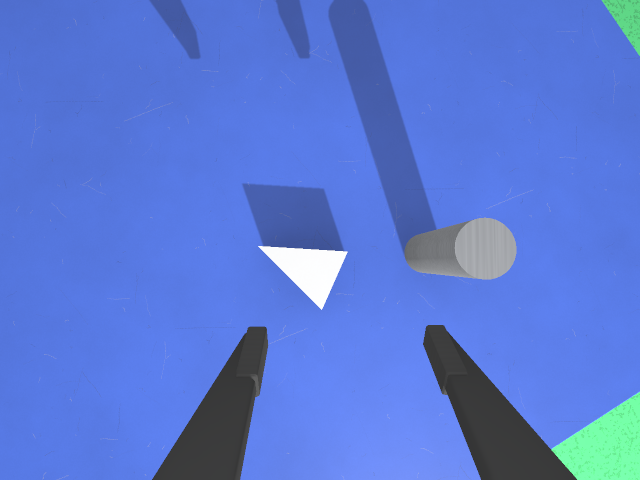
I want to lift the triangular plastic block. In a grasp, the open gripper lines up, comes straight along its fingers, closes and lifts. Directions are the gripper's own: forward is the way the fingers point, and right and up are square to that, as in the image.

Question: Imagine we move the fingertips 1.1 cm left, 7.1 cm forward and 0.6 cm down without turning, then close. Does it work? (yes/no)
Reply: no

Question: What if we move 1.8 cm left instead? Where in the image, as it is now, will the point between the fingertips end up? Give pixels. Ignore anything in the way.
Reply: [297, 336]

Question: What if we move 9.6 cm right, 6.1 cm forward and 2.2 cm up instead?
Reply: [532, 214]

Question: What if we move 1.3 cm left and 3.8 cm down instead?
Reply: [311, 406]

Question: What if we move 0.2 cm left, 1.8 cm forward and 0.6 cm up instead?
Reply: [337, 293]

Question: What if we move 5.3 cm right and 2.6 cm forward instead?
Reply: [463, 293]

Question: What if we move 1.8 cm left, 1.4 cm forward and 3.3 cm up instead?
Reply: [295, 236]

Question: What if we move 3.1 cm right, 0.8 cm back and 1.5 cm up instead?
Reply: [445, 315]

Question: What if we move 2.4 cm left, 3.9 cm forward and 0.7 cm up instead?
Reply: [288, 265]
